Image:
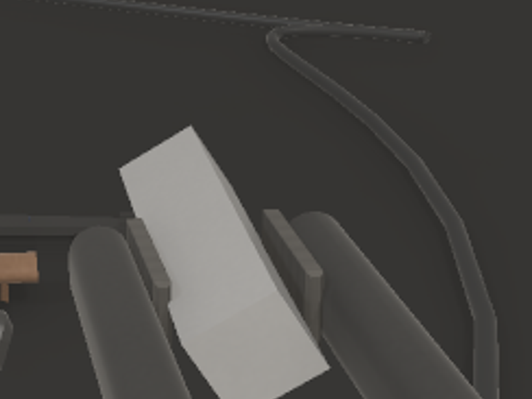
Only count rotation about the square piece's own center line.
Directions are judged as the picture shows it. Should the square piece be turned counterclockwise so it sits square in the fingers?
No
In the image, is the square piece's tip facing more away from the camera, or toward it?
Away
